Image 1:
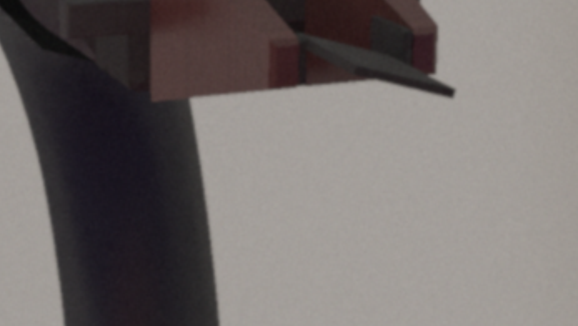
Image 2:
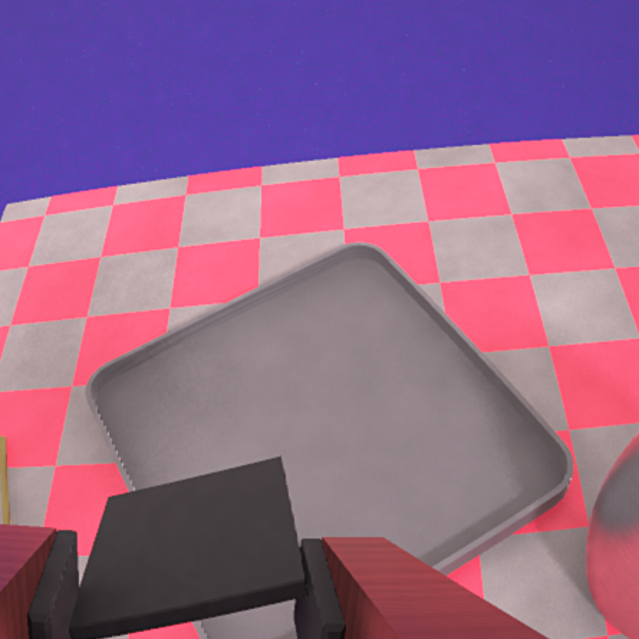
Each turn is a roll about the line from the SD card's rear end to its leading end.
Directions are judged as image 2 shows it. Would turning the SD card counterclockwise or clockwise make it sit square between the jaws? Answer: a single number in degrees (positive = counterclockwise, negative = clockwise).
-17.0
